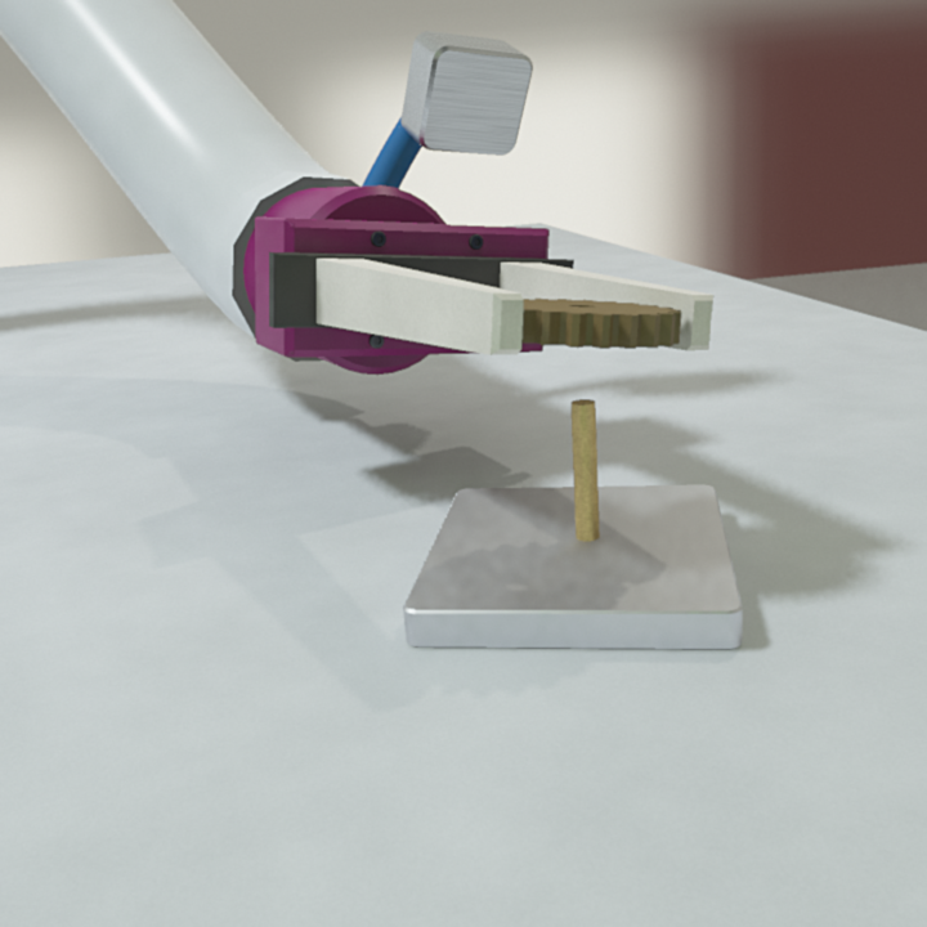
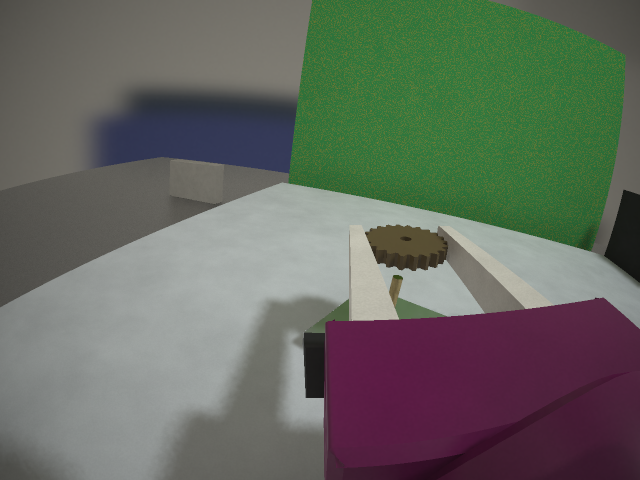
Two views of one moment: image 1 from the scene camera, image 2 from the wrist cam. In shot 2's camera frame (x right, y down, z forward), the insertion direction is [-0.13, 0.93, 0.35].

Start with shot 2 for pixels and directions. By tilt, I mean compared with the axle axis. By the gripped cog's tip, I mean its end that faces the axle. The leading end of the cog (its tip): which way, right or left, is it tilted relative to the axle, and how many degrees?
Right, 6°
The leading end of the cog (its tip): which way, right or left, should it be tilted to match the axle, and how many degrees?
Left, 6°
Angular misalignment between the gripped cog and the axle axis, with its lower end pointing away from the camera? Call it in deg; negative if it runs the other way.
4
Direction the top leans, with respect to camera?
Toward the camera.
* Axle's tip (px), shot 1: [583, 402]
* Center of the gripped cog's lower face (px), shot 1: [580, 337]
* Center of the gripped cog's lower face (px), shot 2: [404, 251]
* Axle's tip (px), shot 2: [397, 277]
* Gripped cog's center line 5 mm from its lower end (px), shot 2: [405, 243]
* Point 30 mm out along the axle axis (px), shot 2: [409, 228]
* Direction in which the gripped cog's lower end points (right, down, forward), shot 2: [0.00, 0.93, 0.37]
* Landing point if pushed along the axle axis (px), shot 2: [398, 277]
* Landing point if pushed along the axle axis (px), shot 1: [582, 402]
